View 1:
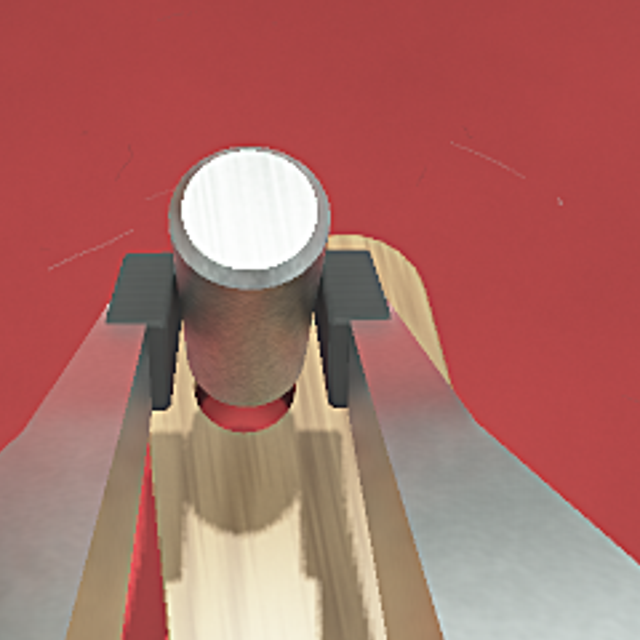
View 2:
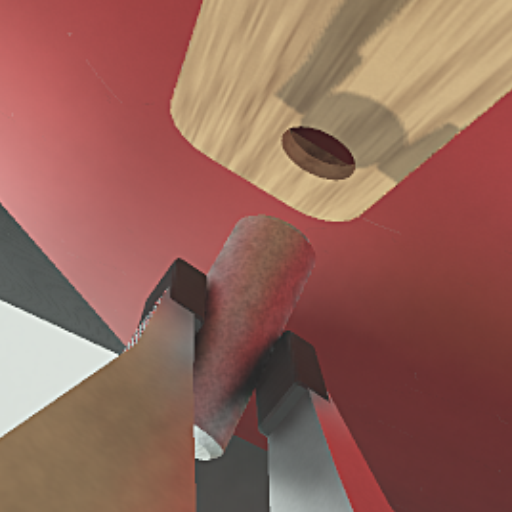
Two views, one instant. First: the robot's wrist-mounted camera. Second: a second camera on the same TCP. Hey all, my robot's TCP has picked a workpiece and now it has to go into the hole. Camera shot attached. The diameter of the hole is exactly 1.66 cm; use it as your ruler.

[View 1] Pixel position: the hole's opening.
(244, 384)
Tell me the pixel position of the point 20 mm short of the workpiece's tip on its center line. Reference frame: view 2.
(231, 327)
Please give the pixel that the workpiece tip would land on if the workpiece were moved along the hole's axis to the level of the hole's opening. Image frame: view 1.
(247, 420)
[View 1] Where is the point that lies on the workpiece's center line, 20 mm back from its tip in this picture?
(247, 294)
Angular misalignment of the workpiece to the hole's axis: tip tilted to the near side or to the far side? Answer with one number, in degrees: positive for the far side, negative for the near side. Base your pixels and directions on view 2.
6
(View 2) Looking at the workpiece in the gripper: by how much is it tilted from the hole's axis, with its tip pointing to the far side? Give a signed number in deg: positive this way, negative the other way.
6
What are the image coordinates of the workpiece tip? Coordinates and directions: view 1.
(246, 353)
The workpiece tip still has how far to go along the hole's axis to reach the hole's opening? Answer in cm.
2.4 cm
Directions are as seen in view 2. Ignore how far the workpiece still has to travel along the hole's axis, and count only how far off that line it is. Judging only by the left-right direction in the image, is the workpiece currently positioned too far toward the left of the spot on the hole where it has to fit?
No
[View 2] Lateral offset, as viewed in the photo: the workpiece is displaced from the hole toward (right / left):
Right
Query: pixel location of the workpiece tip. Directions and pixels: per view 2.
(278, 239)
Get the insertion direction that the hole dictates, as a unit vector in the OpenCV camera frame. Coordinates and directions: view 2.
[0.47, -0.80, 0.38]
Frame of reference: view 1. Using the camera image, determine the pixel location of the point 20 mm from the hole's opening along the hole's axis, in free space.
(243, 327)
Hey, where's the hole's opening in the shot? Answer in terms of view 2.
(317, 154)
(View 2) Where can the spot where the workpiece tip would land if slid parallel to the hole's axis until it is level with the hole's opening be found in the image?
(330, 142)
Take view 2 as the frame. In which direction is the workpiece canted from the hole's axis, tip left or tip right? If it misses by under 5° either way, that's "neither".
neither
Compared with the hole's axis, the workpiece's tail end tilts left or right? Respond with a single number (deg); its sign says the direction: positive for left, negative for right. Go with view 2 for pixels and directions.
0
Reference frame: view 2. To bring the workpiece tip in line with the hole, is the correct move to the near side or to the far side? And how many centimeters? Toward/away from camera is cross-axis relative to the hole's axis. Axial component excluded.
0.6 cm to the far side
